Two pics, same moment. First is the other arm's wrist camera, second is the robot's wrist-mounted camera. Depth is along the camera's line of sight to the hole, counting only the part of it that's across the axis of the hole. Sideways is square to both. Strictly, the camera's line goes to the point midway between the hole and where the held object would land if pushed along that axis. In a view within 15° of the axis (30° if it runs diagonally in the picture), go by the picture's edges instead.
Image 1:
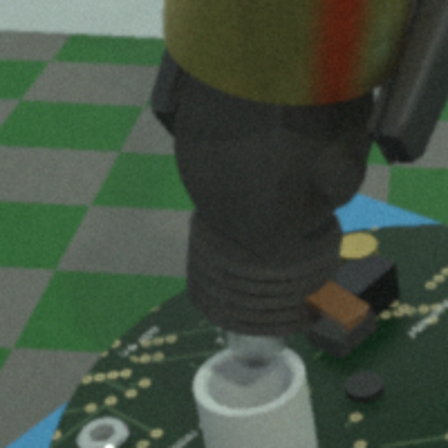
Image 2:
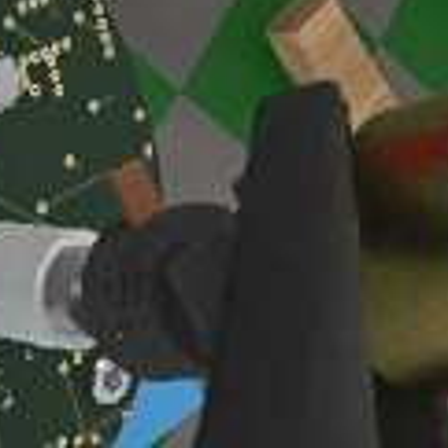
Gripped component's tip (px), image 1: (254, 353)
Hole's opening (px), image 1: (249, 378)
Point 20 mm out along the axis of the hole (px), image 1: (223, 245)
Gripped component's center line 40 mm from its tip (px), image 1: (279, 86)
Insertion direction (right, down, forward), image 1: [0.11, 0.84, 0.53]
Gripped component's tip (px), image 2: (84, 305)
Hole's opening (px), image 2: (80, 290)
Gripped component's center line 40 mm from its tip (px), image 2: (370, 262)
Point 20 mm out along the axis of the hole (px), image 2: (227, 307)
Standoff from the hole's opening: 2.2 mm
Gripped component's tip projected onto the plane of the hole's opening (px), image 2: (69, 303)
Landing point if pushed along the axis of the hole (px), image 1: (256, 367)
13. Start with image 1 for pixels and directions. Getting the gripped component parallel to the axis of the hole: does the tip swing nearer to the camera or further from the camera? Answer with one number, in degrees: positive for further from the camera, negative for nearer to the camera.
-8
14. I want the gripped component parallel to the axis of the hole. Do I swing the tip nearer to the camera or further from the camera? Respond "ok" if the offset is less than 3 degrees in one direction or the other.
Nearer
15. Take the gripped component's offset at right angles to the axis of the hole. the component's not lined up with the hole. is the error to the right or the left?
to the right
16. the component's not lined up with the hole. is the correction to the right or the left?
to the left
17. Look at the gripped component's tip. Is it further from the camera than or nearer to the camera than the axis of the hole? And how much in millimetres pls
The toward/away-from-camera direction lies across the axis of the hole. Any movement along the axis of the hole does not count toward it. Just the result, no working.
Further, 1.8 mm
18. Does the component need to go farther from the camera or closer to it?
Closer to the camera, by 1.8 mm.
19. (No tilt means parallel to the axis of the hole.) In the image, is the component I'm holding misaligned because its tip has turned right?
No
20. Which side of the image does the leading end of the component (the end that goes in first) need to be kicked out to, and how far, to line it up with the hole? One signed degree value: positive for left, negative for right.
-11°
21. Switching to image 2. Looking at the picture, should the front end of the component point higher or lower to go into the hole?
higher
